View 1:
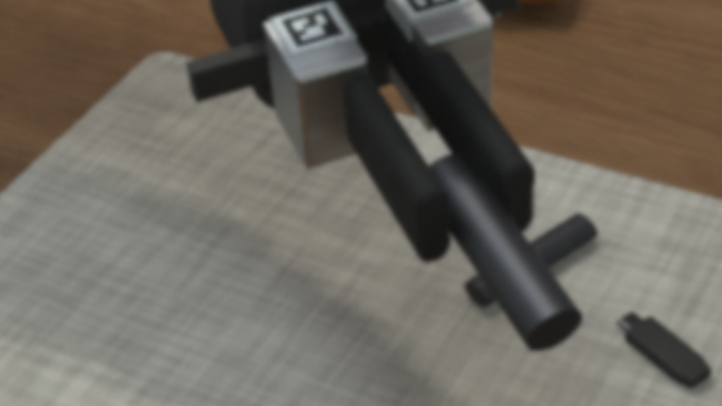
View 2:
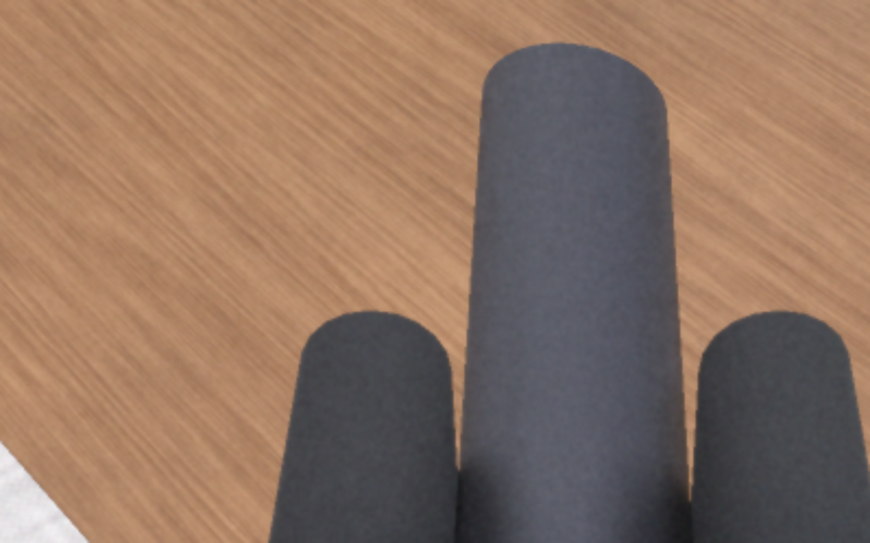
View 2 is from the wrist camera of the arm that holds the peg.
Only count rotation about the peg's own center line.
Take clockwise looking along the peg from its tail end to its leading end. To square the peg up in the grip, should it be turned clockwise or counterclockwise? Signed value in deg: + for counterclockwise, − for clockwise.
18
